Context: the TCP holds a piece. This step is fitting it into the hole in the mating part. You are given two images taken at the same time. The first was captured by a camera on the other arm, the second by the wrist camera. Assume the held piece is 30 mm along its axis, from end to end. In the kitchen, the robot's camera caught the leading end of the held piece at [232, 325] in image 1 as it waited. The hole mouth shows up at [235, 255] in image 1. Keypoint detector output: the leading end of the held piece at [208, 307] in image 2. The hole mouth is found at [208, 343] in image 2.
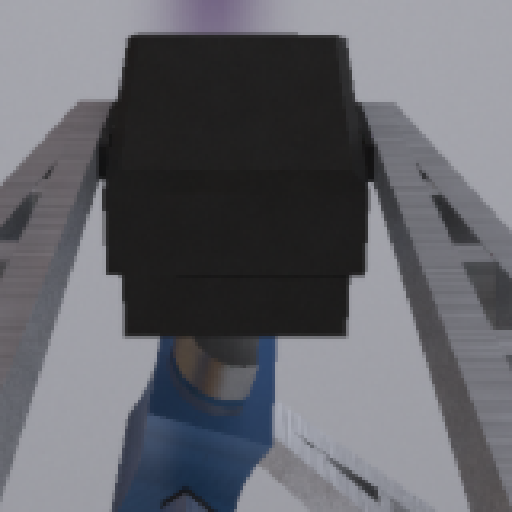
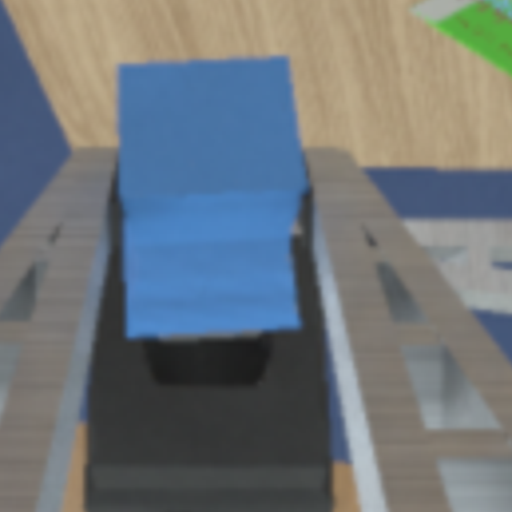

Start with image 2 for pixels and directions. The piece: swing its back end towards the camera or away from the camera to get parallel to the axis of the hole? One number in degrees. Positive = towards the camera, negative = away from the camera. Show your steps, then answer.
Tip at [208, 307]
20 mm back along its center line: [208, 189]
If it were straight, that would be at [208, 239]
The difference has a component of 52.8 px away from the camera
At about 10.0 px/mm, that's 52.8 / 10.0 = 5.3 mm
Its back end leans asin(5.3 / 20) = 15° that way, so its tip points towards the camera
Final answer: 15
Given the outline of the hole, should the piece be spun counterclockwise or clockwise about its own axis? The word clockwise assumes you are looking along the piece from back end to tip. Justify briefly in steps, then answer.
Across its tip, its midline runs from [151, 310] to [265, 304]
Matched to the hole, that would run from [151, 307] to [265, 307]
So it's rolled about 4° counterclockwise
Final answer: Clockwise
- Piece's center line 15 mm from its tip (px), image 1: [202, 408]
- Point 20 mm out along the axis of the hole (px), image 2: [208, 283]
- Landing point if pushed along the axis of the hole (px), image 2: [208, 340]
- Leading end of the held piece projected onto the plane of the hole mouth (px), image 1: [233, 255]
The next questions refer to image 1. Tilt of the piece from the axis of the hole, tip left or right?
Right
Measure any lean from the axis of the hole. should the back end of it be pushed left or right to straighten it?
right
